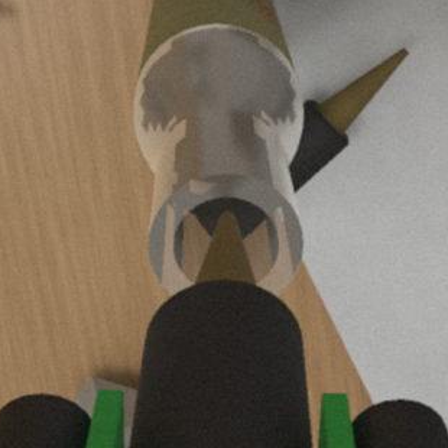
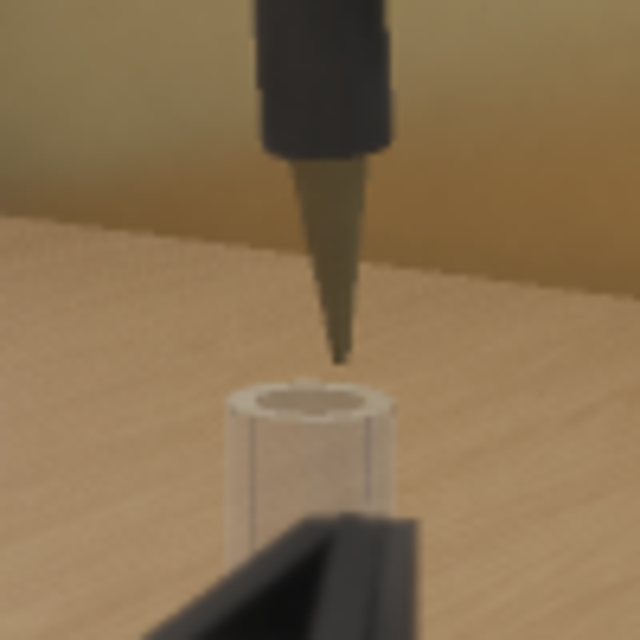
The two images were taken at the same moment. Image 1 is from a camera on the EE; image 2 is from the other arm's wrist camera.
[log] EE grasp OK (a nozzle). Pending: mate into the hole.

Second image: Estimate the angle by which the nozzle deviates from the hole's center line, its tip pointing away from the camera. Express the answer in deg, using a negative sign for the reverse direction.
2
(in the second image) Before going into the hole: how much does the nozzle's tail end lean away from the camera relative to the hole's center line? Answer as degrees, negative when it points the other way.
-2
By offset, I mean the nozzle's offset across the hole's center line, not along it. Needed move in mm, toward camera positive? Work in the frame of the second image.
4 mm
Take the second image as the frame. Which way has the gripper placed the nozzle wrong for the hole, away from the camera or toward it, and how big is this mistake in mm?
Away from the camera, 4 mm.
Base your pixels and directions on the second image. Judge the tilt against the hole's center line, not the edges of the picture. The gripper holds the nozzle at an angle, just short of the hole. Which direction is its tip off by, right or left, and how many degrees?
Right, 4 degrees
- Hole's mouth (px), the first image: (226, 246)
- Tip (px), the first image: (227, 218)
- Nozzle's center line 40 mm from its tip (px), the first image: (222, 422)
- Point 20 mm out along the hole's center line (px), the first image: (230, 320)
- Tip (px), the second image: (341, 363)
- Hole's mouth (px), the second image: (311, 401)
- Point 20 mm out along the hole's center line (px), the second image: (314, 242)
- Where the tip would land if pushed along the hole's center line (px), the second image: (340, 393)
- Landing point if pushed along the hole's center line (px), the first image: (226, 206)
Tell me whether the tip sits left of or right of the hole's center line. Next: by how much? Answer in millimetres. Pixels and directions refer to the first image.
0 mm
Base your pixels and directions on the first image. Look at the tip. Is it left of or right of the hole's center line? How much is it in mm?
0 mm
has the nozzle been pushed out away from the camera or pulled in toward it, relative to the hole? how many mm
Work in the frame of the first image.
pulled in toward the camera, 6 mm
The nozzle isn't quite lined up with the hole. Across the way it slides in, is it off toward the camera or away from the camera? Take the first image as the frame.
toward
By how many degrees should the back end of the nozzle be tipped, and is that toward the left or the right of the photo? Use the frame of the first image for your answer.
2°, toward the right.
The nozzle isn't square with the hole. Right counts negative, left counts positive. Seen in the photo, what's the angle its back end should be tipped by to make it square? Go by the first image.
-2°
